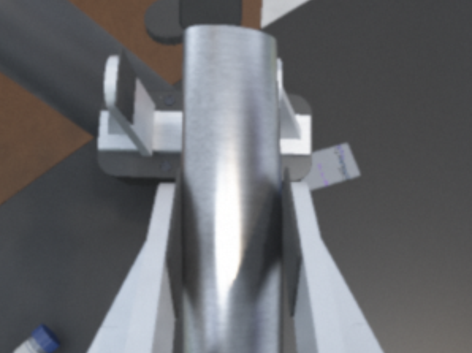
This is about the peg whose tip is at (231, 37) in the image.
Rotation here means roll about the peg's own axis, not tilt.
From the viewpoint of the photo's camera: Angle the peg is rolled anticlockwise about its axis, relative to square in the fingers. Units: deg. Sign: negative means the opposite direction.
-22
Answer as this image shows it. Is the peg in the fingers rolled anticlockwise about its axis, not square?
no
